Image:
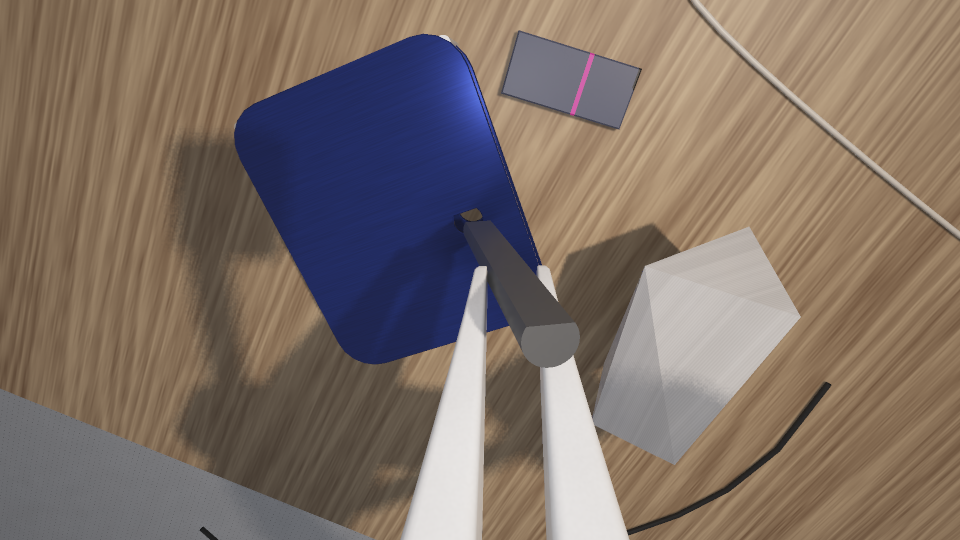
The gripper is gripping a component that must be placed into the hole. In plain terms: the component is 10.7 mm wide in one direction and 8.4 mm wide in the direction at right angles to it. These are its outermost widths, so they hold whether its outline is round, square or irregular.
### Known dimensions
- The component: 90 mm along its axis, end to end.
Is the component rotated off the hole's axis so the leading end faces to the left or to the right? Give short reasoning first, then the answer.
Leading end at [478, 229]
50 mm back along its center line: [506, 272]
If it were straight, that would be at [464, 286]
The difference has a component of 36.4 px to the right
At about 3.95 px/mm, that's 36.4 / 3.95 = 9.2 mm
Its tail end leans asin(9.2 / 50) = 11° that way, so its leading end points to the left
=> Left
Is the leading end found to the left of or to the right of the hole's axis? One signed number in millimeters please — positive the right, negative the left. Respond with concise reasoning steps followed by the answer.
Leading end at [478, 229], hole at [468, 220]
Gap along the axis ≈ 11.9 mm
Pushed straight in, it lands at [480, 220]
Its miss has a component of 12.3 px to the right
Scale that way ≈ 2.7 px/mm
Offset = 12.3 / 2.7 = 4.6 mm
=> 4.6
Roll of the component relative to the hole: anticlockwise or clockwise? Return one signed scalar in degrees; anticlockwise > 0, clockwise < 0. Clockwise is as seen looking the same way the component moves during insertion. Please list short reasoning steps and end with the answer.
Across its leading end, its midline runs from [463, 230] to [493, 228]
Matched to the hole, that would run from [464, 235] to [492, 224]
So it's rolled about 19° clockwise
=> -19
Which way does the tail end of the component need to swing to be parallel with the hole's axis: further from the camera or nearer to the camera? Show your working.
Leading end at [478, 229]
50 mm back along its center line: [506, 272]
If it were straight, that would be at [464, 286]
The difference has a component of 22.8 px nearer to the camera
At about 3.66 px/mm, that's 22.8 / 3.66 = 6.2 mm
Its tail end leans asin(6.2 / 50) = 7° that way, so its leading end points further from the camera
=> Further
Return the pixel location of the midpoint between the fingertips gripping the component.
[511, 272]
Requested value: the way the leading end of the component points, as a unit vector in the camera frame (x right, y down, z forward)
[-0.16, -0.30, 0.94]
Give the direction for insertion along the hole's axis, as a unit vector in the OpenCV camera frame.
[0.06, -0.37, 0.93]
